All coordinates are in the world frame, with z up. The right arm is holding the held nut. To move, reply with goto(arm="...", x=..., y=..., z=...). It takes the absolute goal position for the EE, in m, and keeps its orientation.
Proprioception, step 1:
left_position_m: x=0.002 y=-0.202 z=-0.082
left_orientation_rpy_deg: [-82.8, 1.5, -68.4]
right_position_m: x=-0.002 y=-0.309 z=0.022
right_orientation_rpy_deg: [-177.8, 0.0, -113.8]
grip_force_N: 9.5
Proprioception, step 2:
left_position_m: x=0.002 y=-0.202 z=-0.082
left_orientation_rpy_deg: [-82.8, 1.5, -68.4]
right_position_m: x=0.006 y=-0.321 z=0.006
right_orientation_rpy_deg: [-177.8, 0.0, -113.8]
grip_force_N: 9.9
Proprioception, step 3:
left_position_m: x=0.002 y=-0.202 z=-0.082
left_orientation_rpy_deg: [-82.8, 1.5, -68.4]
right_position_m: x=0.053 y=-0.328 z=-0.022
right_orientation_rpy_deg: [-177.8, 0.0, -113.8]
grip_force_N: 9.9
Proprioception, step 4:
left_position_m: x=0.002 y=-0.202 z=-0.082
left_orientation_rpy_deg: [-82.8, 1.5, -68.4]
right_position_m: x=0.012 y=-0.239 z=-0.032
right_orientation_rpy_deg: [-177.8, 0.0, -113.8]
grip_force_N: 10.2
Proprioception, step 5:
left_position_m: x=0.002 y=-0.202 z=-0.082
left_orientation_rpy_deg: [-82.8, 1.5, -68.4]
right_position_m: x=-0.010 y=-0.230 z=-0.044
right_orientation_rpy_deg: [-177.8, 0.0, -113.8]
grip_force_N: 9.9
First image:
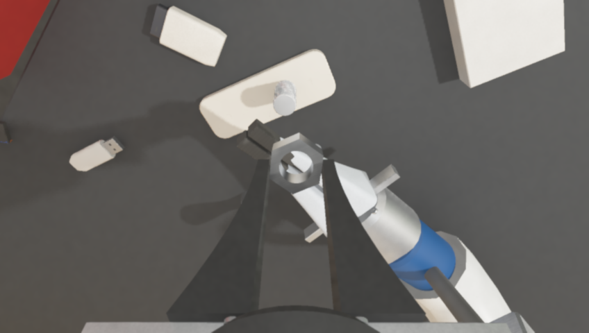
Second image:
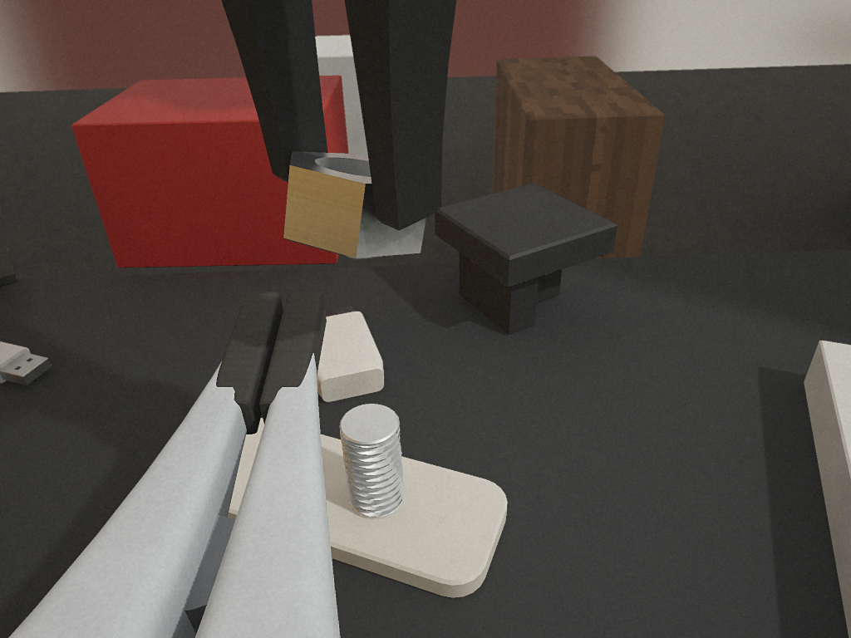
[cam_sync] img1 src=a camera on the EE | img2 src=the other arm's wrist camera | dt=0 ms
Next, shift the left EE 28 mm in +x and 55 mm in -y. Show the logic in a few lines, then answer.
Now at x=0.002 y=-0.202 z=-0.082
Move by x=0.028 y=-0.055 z=0.000
x: 0.002 + 0.028 = 0.030
y: -0.202 - 0.055 = -0.257
z: -0.082 + 0.000 = -0.082
Final answer: goto(arm="left", x=0.030, y=-0.257, z=-0.082)
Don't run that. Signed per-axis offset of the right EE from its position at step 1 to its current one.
x=-0.008 y=0.079 z=-0.066
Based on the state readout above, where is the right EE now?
x=-0.010 y=-0.230 z=-0.044
